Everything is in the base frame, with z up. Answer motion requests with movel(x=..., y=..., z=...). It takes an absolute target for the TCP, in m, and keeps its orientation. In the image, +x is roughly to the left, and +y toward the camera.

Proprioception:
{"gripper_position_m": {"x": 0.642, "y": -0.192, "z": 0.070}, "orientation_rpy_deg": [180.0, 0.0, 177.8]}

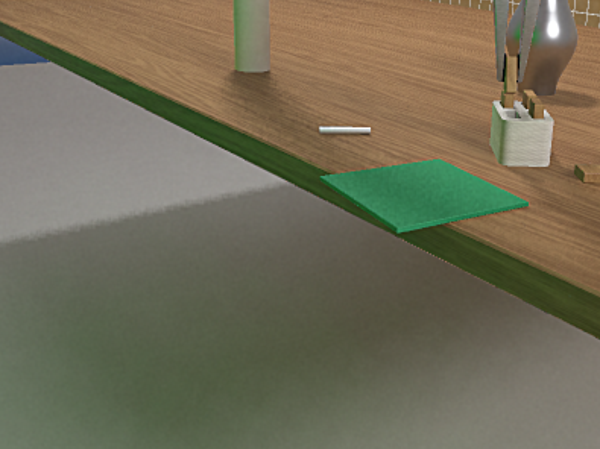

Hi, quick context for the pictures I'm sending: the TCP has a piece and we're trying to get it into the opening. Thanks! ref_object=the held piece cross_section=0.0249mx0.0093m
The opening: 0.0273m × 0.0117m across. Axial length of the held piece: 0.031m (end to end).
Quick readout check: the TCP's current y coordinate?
-0.192
